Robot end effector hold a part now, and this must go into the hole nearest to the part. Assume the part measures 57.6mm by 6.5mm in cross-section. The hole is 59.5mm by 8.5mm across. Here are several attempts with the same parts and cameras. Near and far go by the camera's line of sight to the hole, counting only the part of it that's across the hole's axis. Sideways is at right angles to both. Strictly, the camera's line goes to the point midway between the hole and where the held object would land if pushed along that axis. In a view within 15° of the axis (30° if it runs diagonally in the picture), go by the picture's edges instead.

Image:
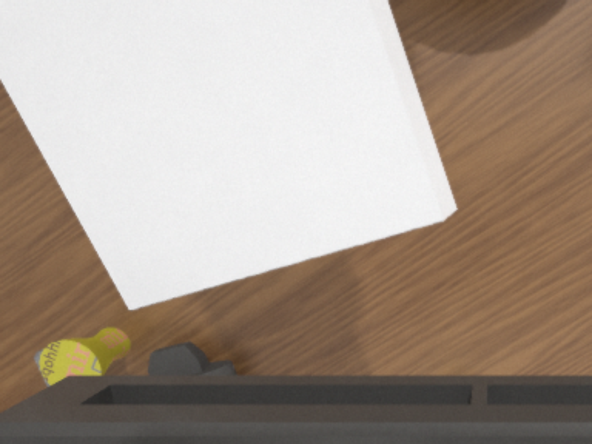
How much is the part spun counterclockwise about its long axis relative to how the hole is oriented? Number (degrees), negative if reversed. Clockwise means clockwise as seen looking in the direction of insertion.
-14.2

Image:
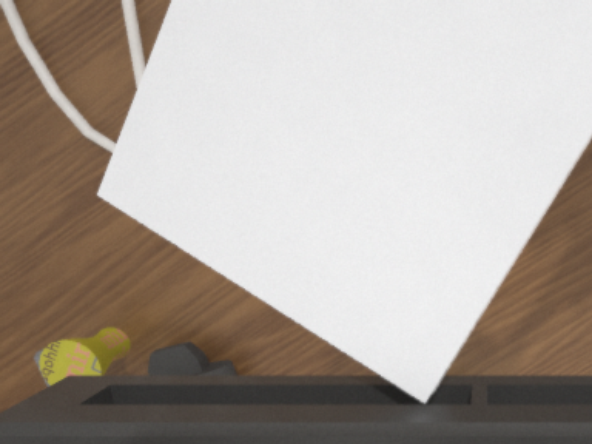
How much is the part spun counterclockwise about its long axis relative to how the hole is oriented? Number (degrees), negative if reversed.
-9.6
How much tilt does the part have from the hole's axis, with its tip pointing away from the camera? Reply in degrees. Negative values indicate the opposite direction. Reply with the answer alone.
12.0

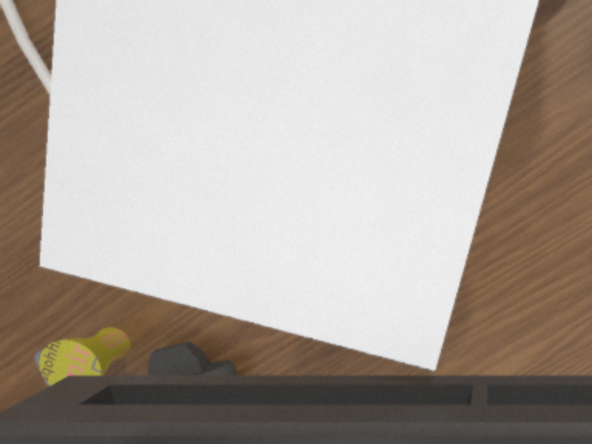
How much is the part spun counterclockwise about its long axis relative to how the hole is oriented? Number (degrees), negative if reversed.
1.6

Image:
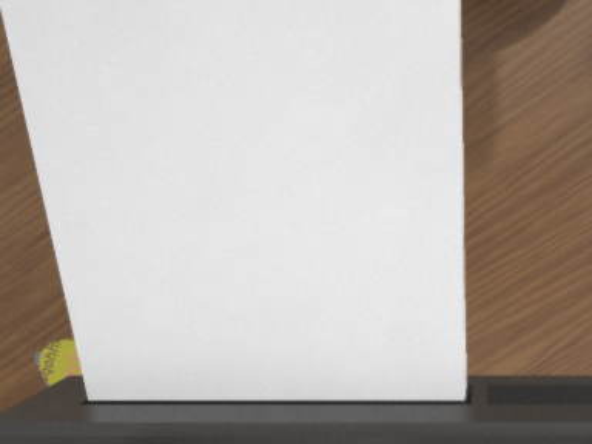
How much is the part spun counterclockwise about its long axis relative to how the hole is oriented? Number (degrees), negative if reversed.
0.0
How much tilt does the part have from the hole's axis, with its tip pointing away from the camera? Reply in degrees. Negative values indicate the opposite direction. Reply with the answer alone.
0.0

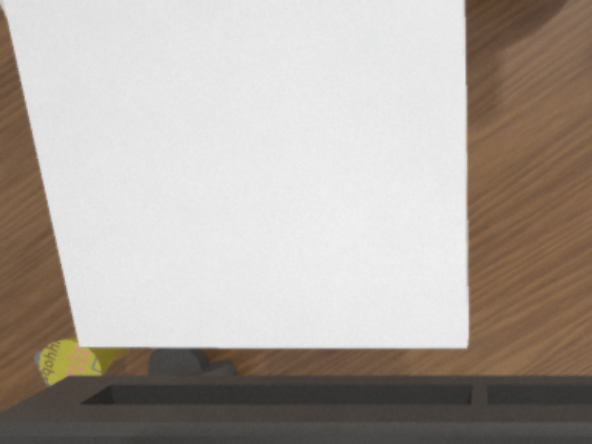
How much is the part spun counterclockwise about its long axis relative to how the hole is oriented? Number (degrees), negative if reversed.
0.0
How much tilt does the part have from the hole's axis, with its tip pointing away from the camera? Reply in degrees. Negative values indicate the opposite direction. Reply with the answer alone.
0.0

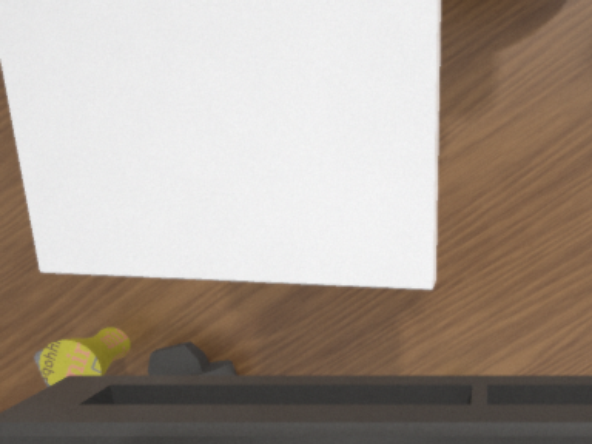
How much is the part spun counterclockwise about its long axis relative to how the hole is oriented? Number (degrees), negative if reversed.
0.4

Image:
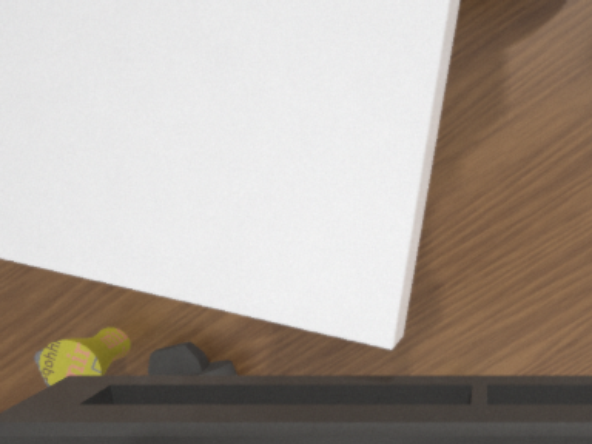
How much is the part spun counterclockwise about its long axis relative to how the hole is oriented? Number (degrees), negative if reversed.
-5.7
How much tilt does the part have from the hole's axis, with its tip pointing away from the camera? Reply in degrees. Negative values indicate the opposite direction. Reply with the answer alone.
5.6
